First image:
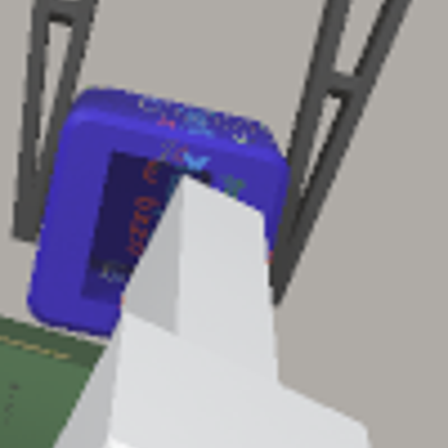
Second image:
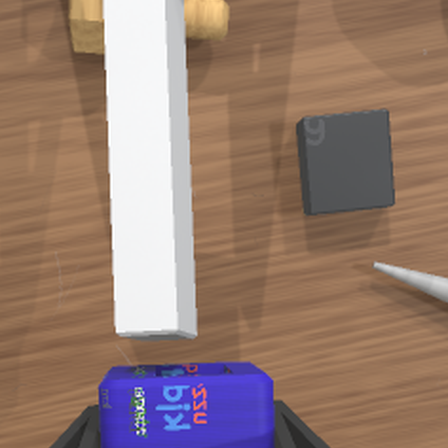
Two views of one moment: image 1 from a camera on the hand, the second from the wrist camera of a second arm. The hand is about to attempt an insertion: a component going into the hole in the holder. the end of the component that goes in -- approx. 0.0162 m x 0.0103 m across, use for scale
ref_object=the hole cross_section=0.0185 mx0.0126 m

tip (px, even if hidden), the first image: (192, 251)
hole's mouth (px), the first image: (146, 235)
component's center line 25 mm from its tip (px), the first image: (190, 320)
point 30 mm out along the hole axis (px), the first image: (144, 282)
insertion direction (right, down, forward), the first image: [-0.04, -0.25, 0.97]
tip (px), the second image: (158, 337)
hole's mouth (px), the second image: (192, 369)
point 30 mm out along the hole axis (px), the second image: (186, 194)
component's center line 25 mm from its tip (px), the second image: (153, 193)
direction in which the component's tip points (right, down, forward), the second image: [0.04, 1.00, -0.03]
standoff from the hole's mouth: 6 mm
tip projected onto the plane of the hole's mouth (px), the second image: (159, 370)
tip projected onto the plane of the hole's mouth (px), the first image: (191, 243)
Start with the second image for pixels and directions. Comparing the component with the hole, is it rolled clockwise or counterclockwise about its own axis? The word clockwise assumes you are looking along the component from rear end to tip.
clockwise
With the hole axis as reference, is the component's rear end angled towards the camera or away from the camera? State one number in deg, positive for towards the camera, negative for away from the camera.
-7
